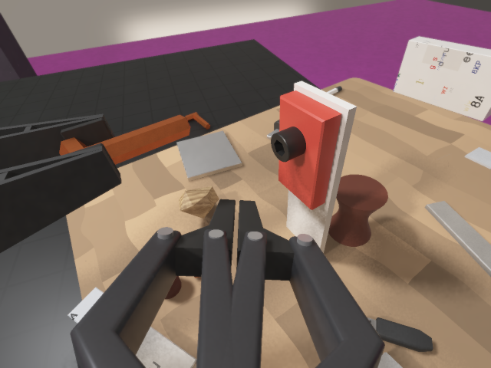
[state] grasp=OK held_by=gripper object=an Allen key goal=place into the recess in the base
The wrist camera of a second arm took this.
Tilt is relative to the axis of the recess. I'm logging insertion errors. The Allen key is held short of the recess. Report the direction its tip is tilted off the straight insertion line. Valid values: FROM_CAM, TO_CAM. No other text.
FROM_CAM

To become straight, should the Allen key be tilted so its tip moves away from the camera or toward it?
It should be tilted so its tip moves toward the camera.

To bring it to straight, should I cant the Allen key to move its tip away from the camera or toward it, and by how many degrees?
Tip toward the camera, 11°

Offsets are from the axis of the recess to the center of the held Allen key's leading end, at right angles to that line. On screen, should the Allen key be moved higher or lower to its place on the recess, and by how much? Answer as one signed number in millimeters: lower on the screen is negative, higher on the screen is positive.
-24.4 mm

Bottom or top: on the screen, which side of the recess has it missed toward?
top

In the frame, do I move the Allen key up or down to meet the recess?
down

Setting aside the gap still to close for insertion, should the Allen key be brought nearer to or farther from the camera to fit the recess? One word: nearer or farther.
farther

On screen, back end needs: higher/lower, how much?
Higher, 2°
